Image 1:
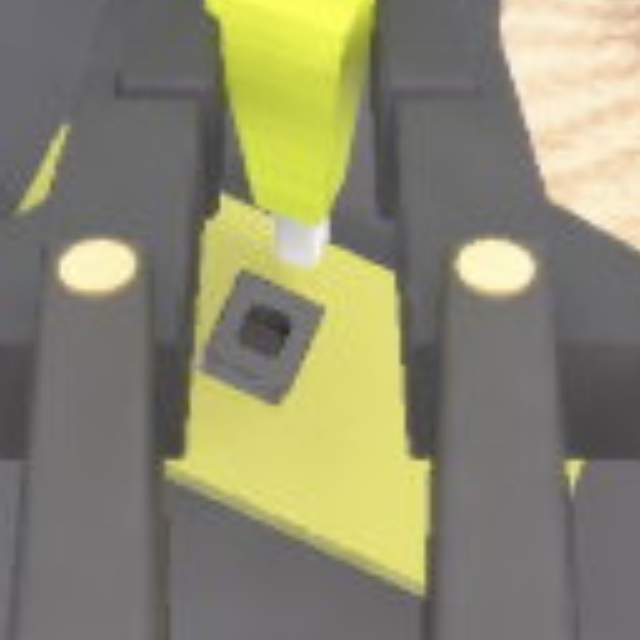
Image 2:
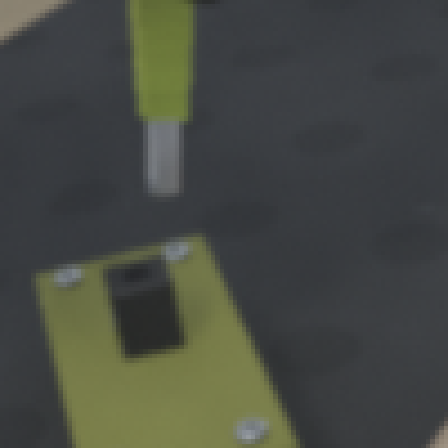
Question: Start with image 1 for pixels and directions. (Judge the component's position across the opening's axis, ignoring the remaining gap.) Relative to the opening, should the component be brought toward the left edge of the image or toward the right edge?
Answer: It should be brought toward the left edge.
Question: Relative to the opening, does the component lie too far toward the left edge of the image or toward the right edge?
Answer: It lies too far toward the right edge.
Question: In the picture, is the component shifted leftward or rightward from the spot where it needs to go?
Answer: It's shifted rightward.
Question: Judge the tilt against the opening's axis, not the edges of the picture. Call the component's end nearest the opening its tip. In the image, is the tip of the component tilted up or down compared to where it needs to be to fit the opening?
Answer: down
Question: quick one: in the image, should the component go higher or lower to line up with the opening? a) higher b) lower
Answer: b
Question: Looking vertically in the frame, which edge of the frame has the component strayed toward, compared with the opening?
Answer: The top edge
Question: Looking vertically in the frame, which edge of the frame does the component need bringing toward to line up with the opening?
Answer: The bottom edge
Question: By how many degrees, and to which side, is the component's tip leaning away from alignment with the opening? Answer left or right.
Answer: 6 degrees, right
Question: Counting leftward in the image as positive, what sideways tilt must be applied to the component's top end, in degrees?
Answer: -6°
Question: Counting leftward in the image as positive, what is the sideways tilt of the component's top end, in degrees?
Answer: 6°
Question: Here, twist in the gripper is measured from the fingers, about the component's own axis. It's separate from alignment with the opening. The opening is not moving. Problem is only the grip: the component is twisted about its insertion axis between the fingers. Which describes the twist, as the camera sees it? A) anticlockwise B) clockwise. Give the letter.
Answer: B
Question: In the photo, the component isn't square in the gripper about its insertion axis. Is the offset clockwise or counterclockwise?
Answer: Clockwise
